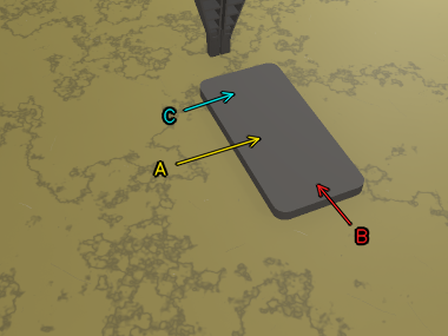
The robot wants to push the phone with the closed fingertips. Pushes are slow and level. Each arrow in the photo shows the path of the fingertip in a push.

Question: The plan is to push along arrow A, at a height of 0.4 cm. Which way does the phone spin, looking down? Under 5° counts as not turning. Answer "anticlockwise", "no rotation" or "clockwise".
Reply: no rotation
